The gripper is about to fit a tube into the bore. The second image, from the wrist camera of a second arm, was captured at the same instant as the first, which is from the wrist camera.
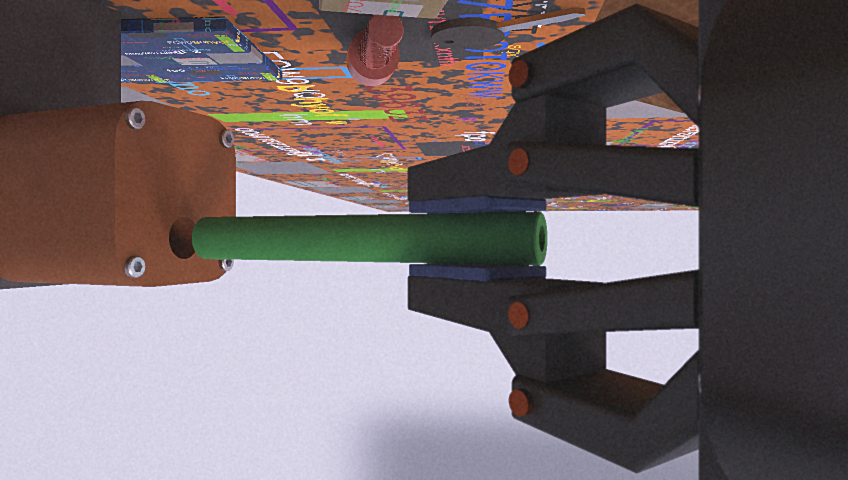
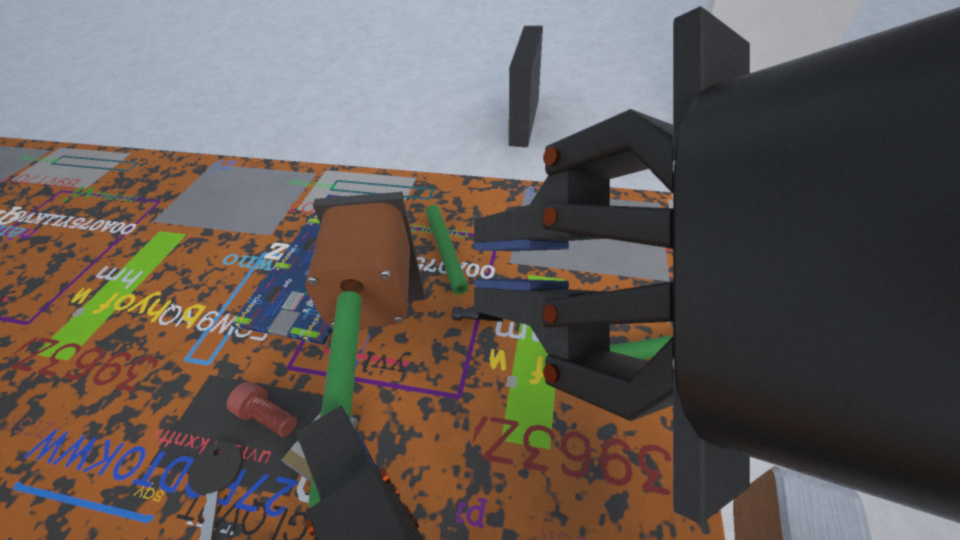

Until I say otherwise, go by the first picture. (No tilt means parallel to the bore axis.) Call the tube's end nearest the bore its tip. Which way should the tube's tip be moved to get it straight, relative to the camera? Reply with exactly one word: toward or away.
toward
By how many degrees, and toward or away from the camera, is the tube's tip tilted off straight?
2 degrees, away from the camera.
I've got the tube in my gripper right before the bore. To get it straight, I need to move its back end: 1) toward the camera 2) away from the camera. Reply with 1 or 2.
2
